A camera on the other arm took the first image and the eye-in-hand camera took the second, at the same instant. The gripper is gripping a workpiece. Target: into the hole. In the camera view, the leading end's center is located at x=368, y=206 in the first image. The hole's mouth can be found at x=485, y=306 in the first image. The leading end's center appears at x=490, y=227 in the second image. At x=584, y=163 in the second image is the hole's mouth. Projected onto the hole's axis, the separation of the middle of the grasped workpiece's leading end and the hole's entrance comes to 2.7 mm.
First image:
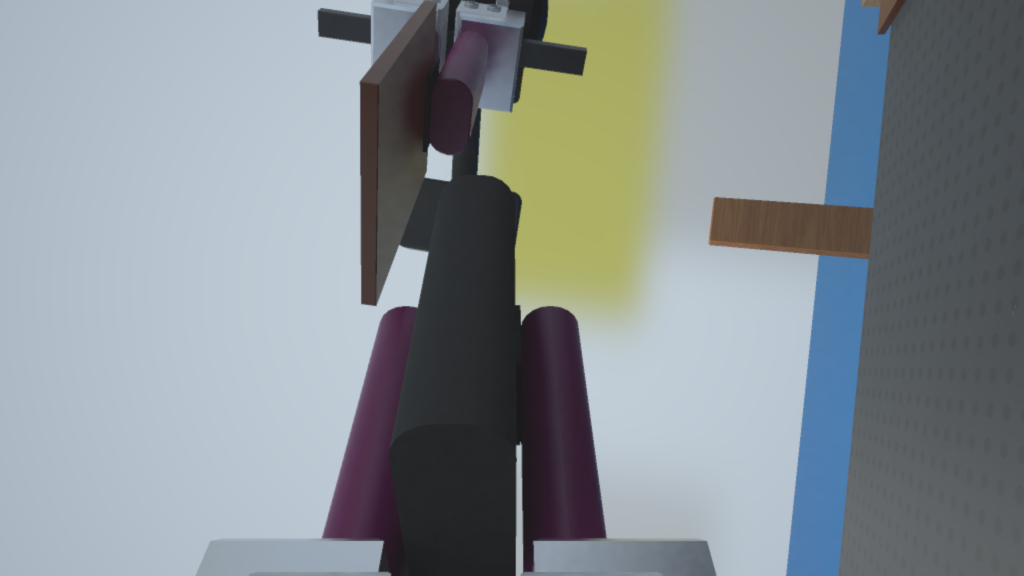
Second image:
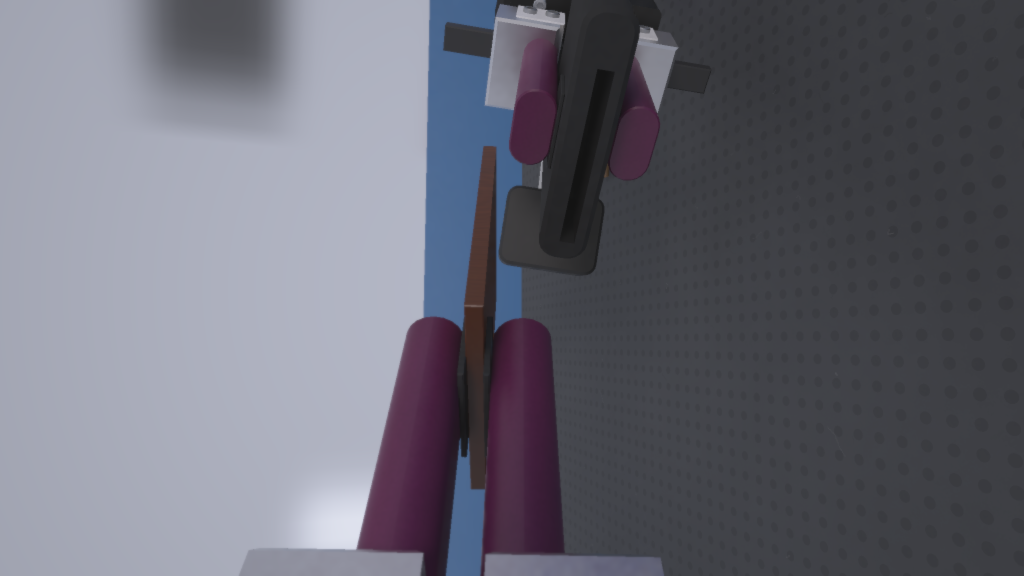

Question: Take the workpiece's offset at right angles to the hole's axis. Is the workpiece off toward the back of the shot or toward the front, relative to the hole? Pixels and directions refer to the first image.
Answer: Toward the front
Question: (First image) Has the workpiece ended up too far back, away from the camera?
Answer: No
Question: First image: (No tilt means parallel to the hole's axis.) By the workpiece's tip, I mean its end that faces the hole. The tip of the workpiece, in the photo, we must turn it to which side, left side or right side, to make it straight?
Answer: right
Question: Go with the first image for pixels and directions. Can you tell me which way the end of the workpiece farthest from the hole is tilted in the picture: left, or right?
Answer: Right
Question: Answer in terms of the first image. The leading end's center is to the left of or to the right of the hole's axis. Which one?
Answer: left
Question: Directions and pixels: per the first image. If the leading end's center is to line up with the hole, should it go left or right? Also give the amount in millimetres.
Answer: 27.7 mm right
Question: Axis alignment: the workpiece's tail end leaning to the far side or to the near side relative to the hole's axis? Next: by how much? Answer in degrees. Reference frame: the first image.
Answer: 0.2 deg to the far side
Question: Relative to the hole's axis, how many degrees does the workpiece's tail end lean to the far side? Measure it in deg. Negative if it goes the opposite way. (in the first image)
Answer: +0.2
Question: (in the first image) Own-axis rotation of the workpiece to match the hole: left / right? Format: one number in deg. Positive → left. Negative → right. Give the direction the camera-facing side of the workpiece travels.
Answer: +7.5
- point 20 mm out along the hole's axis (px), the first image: x=488, y=256
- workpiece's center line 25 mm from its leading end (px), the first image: x=393, y=156
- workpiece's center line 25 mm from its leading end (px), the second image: x=486, y=275
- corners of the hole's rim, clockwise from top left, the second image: x=597, y=68, x=614, y=71, x=574, y=243, x=559, y=241
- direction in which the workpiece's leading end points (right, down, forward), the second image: [0.01, -0.57, 0.82]
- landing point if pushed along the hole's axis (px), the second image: x=491, y=223
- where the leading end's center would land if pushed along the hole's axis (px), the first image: x=366, y=213
